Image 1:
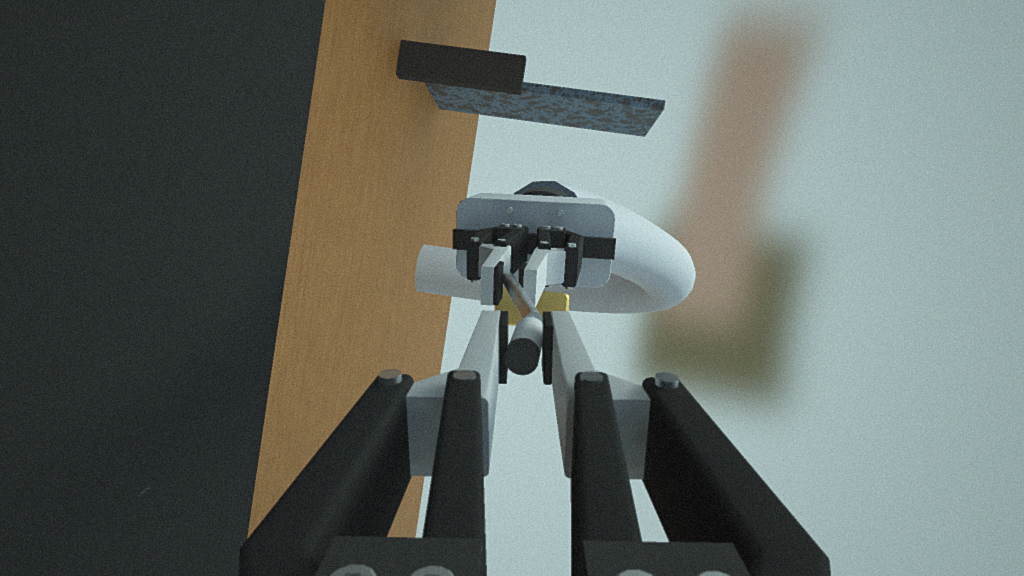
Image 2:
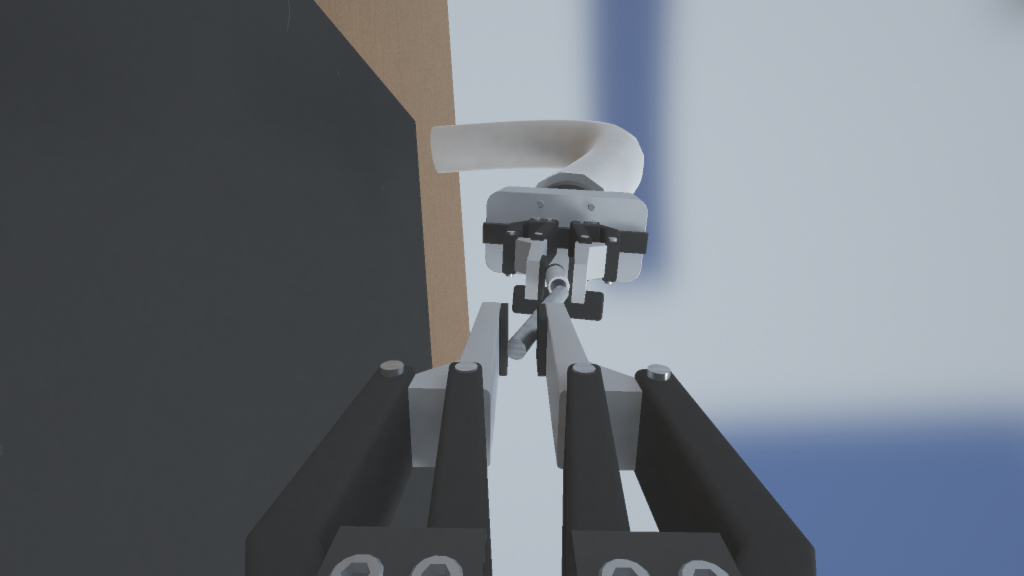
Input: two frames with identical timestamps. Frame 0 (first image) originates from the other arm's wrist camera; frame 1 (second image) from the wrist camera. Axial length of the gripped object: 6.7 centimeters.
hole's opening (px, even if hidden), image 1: [530, 330]
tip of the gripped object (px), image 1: [533, 320]
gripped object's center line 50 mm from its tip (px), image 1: [512, 286]
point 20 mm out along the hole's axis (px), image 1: [535, 311]
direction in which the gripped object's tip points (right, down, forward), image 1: [0.14, 0.24, -0.96]
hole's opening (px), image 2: [558, 286]
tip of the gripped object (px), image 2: [560, 293]
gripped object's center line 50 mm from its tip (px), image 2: [530, 331]
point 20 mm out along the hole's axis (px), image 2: [562, 300]
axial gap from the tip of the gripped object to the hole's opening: 11 mm
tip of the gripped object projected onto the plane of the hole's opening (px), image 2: [558, 285]
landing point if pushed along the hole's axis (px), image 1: [530, 332]
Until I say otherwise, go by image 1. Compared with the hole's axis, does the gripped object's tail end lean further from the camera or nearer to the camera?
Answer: further
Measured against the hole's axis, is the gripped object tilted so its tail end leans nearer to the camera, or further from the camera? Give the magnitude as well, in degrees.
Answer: further, 5°
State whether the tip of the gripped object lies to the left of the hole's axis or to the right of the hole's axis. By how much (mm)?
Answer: 0 mm
